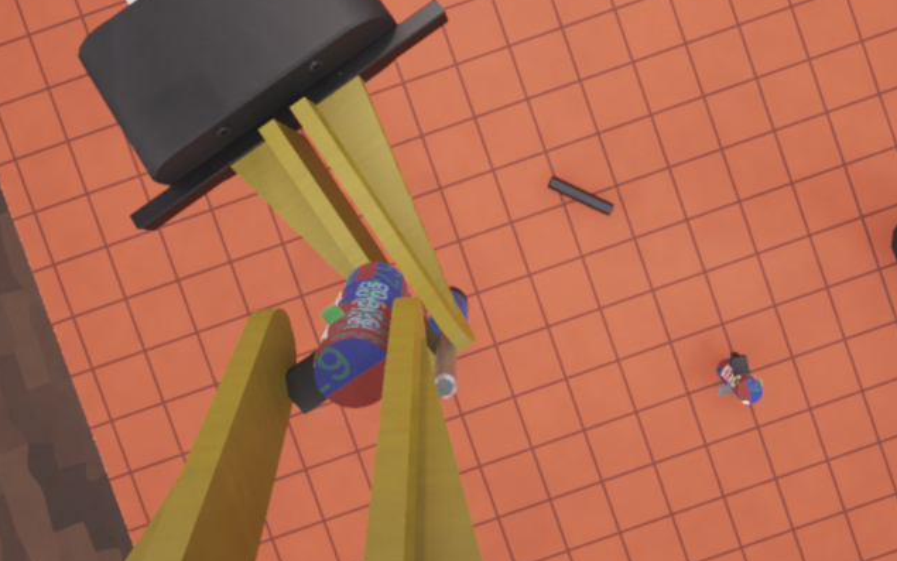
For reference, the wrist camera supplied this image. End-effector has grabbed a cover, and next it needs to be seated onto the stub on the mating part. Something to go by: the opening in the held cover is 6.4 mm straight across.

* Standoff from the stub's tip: 4.6 mm
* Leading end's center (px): (376, 290)
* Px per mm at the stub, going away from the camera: 4.0
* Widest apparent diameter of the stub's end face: 17 px
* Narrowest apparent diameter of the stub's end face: 17 px

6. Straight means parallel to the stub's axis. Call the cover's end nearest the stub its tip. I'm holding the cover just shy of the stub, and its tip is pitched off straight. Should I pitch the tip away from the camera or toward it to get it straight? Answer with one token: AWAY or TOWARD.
AWAY
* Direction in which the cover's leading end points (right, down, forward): [-0.04, -0.24, 0.97]
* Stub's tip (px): (444, 387)
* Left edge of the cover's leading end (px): (345, 284)
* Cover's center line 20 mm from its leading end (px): (365, 332)

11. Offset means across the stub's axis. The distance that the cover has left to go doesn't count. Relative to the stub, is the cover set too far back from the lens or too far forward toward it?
Too far forward toward the lens, 20.6 mm.
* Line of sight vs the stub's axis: 20°
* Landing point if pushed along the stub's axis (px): (379, 286)
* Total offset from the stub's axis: 30.0 mm
